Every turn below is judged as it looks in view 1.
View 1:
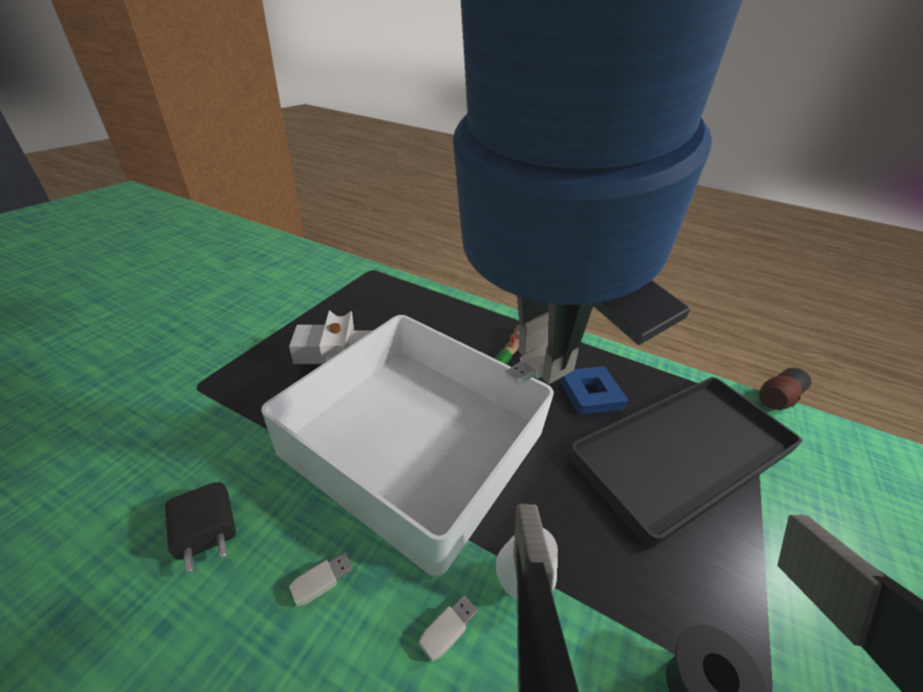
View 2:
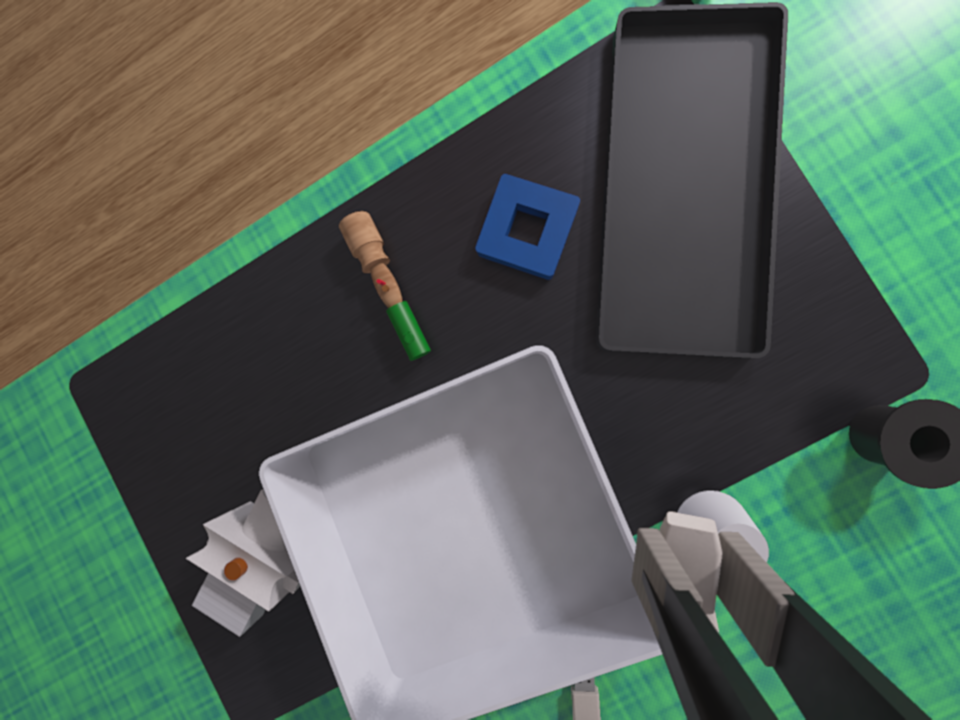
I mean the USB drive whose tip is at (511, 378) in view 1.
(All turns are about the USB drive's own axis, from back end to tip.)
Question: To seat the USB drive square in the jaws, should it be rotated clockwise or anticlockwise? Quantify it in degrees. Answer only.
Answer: 21 deg clockwise

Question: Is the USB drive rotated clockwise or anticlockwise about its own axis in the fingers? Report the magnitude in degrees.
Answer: 21 deg anticlockwise
